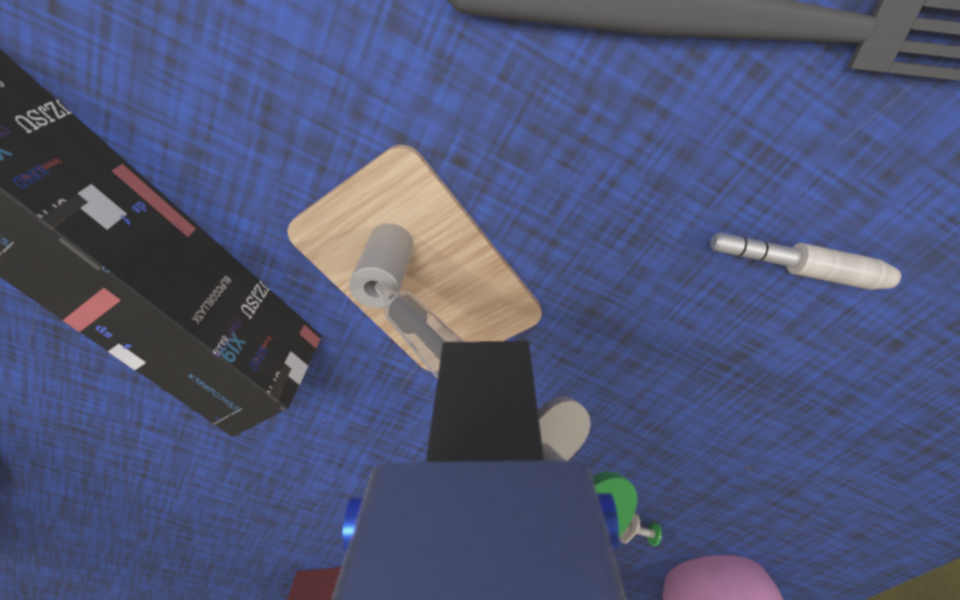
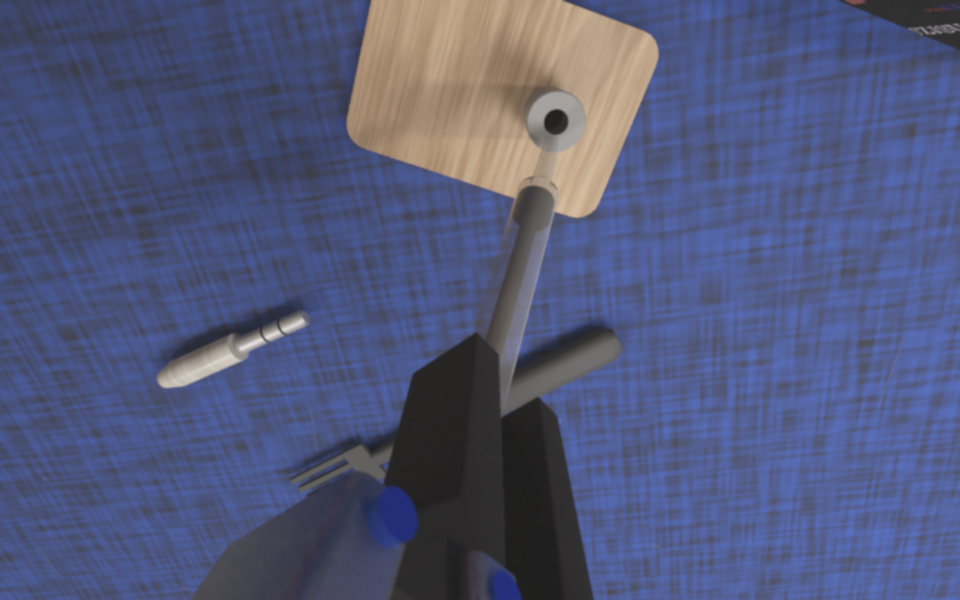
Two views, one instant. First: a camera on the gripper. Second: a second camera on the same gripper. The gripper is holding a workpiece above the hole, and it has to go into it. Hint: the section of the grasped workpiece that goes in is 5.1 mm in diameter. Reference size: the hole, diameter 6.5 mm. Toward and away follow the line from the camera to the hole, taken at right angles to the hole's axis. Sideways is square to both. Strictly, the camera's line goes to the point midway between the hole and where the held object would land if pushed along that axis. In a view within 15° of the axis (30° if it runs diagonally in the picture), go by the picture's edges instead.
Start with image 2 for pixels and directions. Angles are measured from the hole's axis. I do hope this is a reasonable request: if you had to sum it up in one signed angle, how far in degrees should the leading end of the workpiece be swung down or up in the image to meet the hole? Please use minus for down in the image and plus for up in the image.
-30°

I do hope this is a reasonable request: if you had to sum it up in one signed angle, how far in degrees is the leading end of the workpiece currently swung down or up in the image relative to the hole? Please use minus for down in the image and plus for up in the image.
+30°

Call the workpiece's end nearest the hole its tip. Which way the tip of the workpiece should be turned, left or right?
It should be turned to the left.

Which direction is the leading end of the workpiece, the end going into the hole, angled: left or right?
right

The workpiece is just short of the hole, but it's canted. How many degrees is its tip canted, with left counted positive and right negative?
-13°

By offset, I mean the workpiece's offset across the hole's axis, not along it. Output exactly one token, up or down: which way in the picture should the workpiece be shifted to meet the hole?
up

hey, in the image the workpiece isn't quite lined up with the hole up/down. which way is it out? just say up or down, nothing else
down

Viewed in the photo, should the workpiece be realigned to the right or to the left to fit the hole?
Right

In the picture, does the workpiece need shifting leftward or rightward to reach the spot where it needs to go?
It needs shifting rightward.

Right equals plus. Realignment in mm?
1 mm
